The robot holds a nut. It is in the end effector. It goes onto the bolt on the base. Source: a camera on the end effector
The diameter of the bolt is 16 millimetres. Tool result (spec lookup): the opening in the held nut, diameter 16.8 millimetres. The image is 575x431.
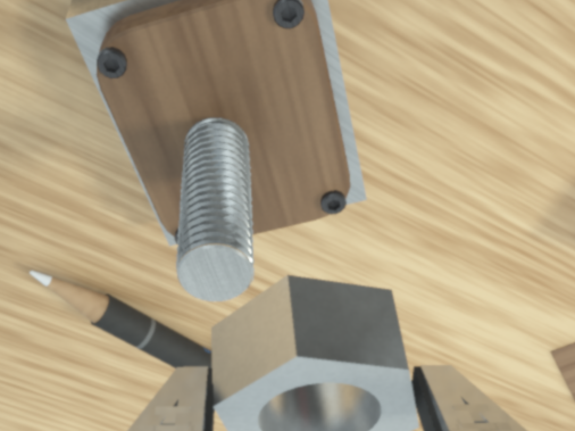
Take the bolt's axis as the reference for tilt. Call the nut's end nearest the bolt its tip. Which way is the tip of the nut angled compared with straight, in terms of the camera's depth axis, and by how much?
Toward the camera, 6°

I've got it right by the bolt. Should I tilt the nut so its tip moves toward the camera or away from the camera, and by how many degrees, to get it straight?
Tip away from the camera, 6°

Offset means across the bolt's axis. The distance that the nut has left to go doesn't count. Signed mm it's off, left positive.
-15.6 mm

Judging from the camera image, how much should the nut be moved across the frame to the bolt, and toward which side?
15.6 mm toward the left

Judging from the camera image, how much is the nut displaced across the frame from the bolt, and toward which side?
15.6 mm toward the right

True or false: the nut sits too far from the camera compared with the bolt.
False

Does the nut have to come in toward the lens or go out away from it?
out
